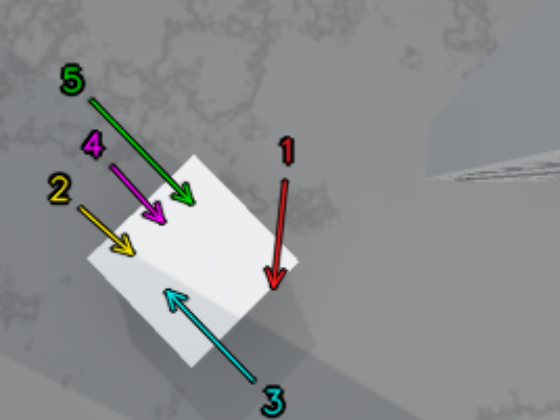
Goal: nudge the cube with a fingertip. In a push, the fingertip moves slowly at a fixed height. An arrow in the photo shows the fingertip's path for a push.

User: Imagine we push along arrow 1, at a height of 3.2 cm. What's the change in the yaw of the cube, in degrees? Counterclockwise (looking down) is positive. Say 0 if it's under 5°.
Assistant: -30
